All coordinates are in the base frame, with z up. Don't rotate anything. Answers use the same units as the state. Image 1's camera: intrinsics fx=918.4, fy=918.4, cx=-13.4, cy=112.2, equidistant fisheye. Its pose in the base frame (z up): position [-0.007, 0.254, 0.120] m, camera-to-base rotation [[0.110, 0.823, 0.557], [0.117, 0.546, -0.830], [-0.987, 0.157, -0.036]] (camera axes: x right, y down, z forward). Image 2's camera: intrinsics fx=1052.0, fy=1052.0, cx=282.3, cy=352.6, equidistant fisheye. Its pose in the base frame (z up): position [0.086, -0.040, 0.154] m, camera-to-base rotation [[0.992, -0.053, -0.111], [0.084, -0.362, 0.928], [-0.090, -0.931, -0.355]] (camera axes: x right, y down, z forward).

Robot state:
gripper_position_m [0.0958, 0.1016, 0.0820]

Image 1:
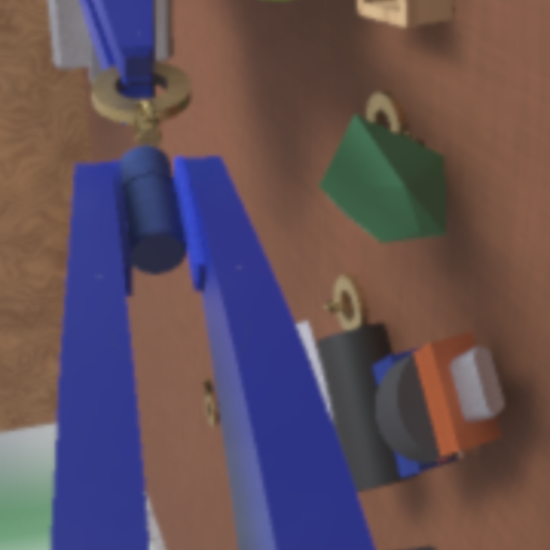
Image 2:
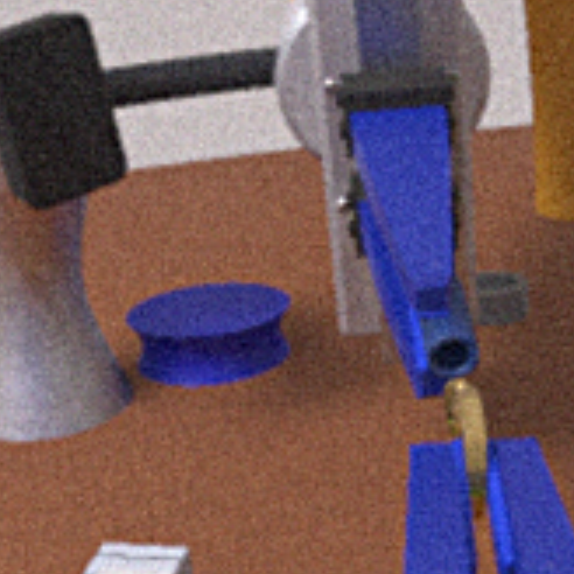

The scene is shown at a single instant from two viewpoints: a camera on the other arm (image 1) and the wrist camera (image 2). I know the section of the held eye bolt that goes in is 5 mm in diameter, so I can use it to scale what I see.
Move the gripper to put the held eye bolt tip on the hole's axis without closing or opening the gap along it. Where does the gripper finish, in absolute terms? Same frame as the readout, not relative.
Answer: [0.0959, 0.1013, 0.0837]
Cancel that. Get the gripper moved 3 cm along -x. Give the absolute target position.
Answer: [0.0658, 0.1016, 0.0820]
